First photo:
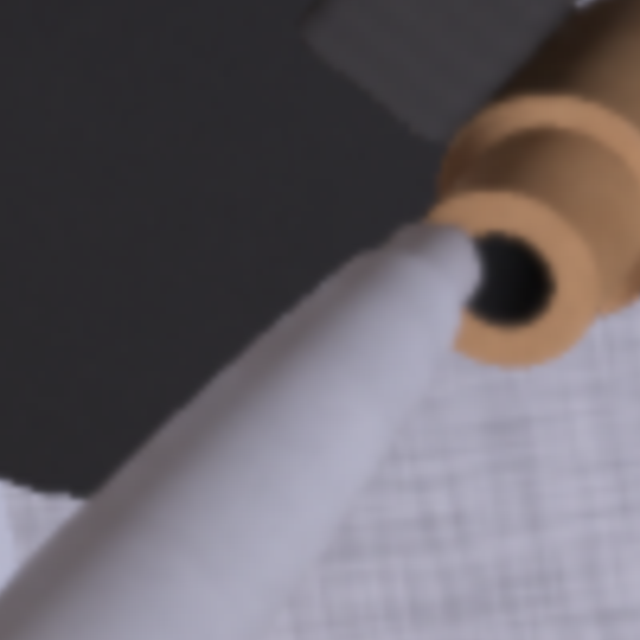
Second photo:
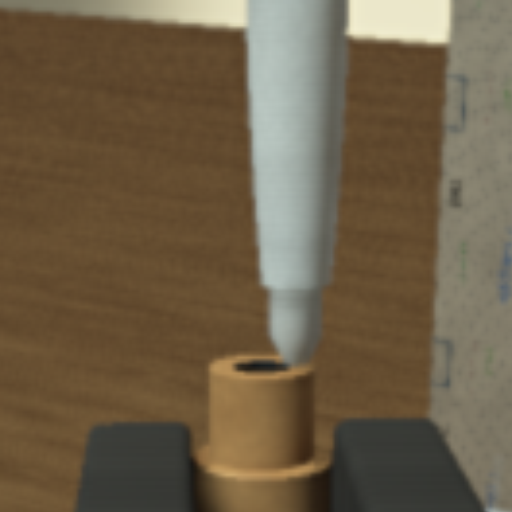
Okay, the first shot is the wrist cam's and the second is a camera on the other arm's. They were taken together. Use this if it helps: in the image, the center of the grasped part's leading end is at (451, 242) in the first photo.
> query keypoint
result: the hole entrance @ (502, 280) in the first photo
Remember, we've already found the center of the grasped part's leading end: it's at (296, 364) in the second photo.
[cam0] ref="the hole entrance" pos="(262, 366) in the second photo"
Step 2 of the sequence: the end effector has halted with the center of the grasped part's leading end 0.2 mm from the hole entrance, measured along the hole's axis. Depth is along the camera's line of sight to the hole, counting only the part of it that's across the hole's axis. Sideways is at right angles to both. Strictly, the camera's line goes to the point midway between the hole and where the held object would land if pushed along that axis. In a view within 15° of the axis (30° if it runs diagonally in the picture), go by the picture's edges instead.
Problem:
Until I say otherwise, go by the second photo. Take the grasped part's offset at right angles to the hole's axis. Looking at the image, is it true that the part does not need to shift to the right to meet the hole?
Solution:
Yes

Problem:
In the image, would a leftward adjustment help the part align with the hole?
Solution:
Yes
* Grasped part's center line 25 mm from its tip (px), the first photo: (213, 524)
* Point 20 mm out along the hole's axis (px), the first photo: (329, 497)
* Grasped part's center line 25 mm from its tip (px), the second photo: (297, 53)
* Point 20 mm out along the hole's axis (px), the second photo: (262, 121)
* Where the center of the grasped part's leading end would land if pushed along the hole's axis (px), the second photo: (296, 365)
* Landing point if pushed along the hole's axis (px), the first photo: (452, 241)
